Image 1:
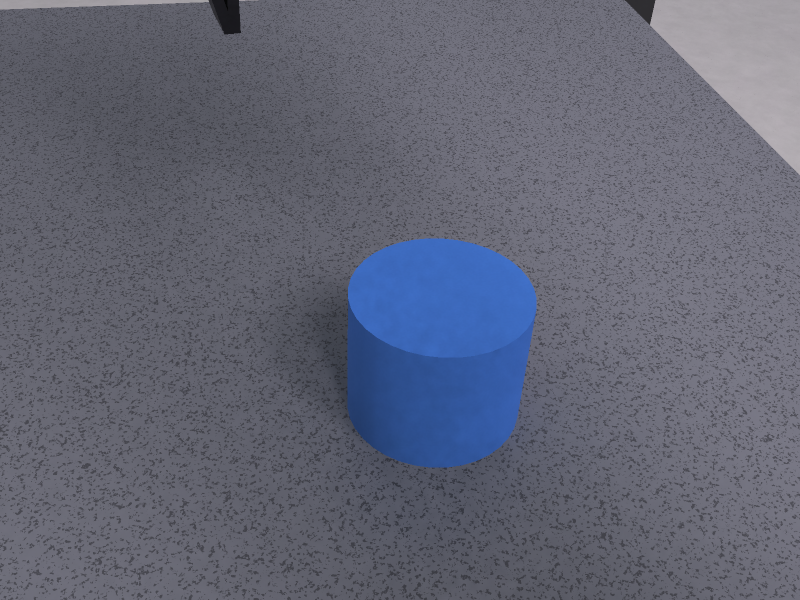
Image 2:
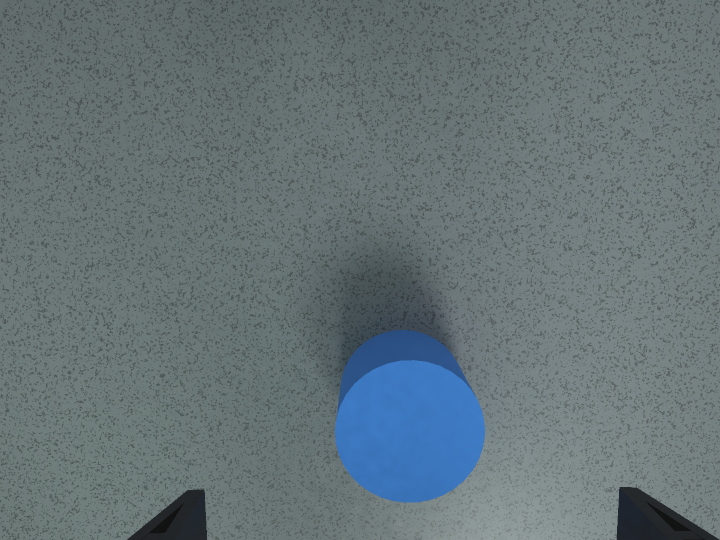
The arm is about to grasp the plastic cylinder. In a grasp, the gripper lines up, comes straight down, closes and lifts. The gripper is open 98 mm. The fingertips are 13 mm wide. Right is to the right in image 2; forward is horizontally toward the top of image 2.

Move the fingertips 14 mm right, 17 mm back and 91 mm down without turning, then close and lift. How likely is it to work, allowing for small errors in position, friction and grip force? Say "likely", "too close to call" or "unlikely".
likely

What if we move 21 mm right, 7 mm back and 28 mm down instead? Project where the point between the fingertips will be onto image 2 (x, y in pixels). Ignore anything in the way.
[474, 483]

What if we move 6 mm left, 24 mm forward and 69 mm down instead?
[378, 341]
